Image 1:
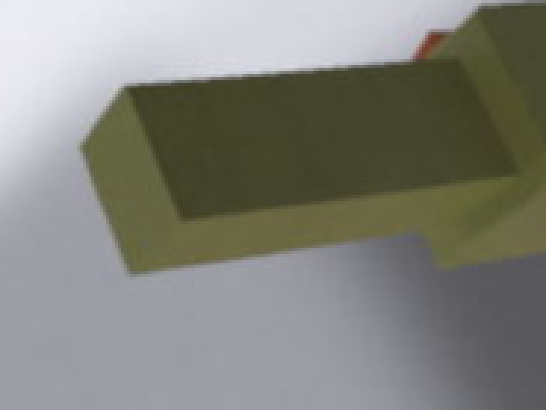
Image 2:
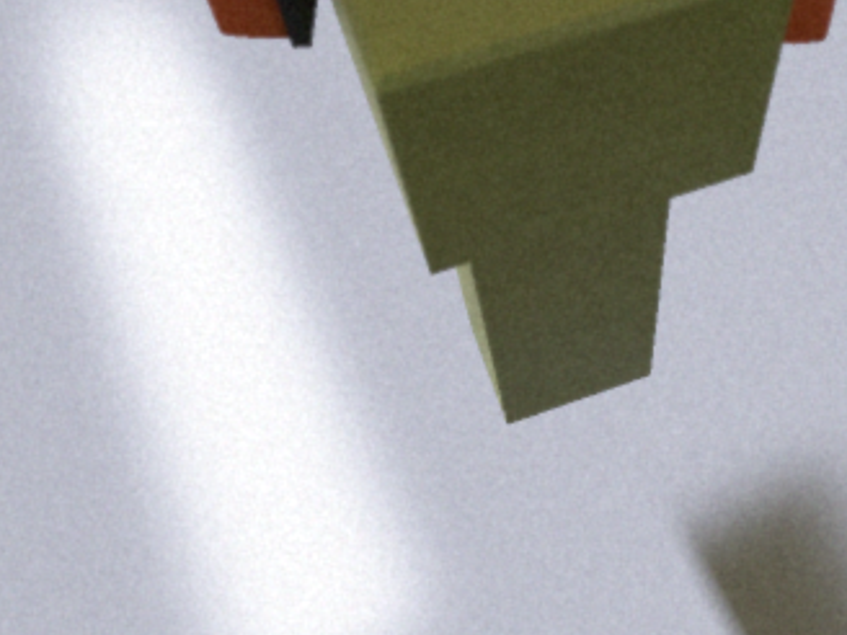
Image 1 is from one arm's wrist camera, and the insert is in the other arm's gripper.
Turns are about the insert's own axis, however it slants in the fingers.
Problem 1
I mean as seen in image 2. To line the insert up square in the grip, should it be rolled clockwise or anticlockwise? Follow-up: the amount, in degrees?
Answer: clockwise, 20 deg
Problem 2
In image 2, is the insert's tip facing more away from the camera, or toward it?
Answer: away
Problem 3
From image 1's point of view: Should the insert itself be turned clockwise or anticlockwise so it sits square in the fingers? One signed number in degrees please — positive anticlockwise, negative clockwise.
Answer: 20
